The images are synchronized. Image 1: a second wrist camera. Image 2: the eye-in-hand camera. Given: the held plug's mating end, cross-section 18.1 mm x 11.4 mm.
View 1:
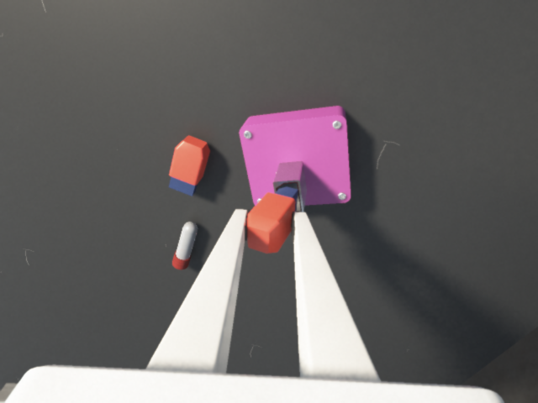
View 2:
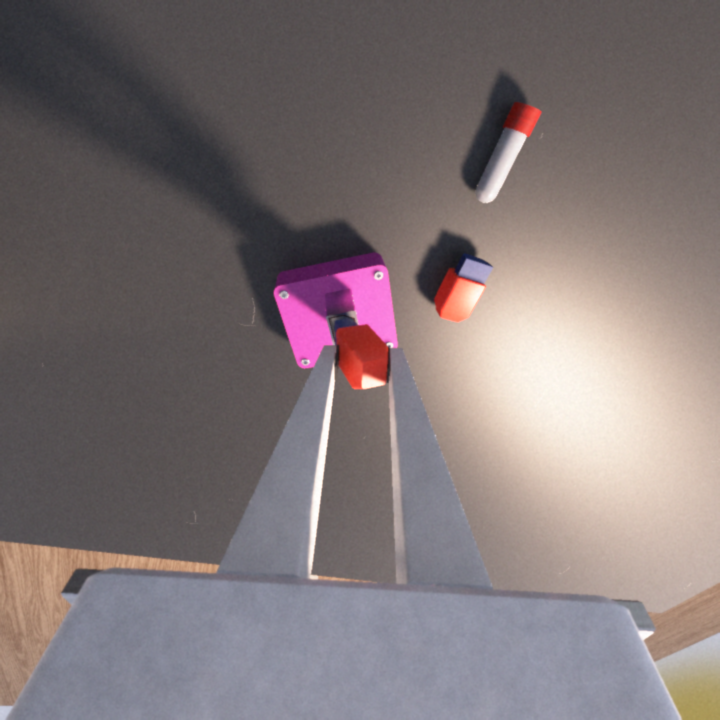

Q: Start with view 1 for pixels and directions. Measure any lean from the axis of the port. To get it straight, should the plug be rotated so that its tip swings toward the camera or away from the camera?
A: Away from the camera
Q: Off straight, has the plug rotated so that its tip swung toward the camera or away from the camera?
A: Toward the camera
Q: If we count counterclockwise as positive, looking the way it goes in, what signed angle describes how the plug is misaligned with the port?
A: -11.4°
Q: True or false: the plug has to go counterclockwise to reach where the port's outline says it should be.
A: True.
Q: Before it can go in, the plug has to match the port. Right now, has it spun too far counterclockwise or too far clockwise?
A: clockwise
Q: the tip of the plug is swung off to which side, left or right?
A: right
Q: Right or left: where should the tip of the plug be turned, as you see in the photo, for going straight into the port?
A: left
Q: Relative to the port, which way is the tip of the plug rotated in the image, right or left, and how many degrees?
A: Right, 14.7 degrees
